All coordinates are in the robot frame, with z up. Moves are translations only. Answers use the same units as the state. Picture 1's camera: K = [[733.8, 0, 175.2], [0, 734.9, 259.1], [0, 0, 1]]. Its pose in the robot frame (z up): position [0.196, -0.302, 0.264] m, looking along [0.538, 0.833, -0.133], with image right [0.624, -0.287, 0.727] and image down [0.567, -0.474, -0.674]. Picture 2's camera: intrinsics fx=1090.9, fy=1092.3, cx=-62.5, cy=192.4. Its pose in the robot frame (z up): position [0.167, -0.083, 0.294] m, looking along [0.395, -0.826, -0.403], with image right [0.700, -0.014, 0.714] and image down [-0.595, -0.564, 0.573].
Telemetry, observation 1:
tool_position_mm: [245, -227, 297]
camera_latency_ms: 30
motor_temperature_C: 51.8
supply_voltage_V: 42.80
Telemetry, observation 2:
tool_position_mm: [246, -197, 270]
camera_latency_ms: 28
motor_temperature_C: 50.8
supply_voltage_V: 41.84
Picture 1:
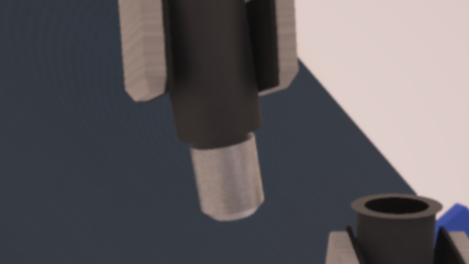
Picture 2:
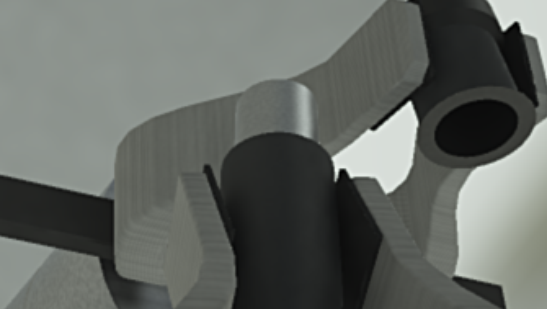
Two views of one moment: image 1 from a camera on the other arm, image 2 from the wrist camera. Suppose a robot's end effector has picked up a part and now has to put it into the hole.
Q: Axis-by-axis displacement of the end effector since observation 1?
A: [1, 30, -27]
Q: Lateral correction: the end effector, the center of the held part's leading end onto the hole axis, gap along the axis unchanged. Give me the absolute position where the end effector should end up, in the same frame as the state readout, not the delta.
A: [264, -201, 292]
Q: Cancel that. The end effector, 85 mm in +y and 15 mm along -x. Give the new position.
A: [231, -112, 270]
